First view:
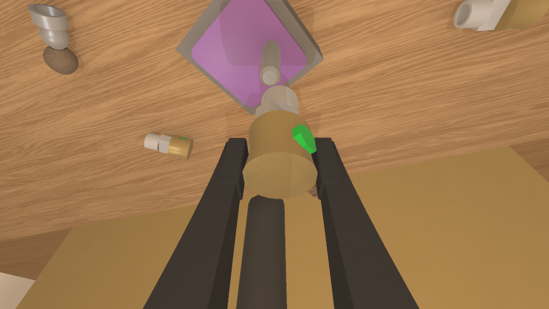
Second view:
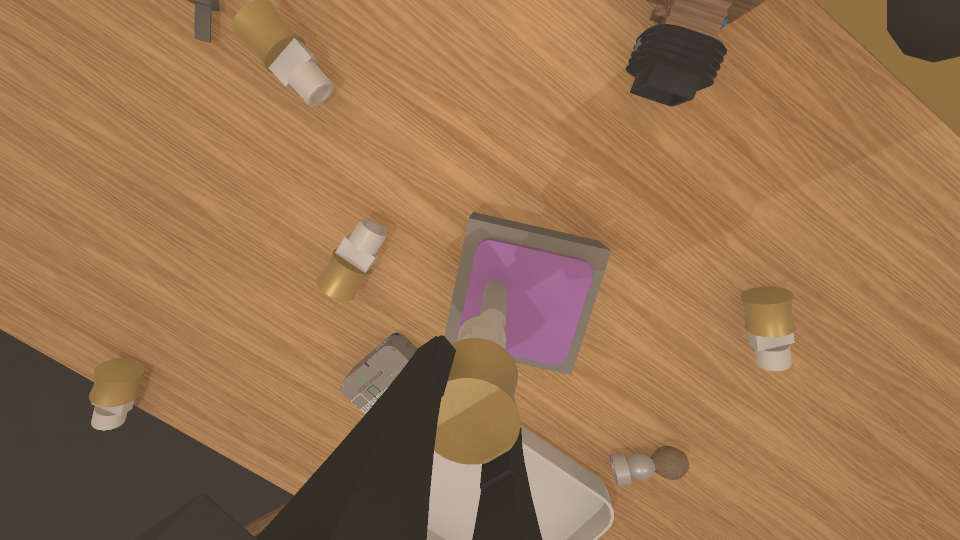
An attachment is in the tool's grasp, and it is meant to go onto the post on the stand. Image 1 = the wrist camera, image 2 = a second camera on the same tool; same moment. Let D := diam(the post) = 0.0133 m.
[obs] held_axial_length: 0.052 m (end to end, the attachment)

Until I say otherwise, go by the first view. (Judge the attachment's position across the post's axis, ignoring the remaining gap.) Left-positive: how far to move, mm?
6.1 mm
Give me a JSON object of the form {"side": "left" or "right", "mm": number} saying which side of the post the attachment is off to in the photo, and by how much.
{"side": "right", "mm": 6.1}
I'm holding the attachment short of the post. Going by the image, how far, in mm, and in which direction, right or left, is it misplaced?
6.1 mm, right
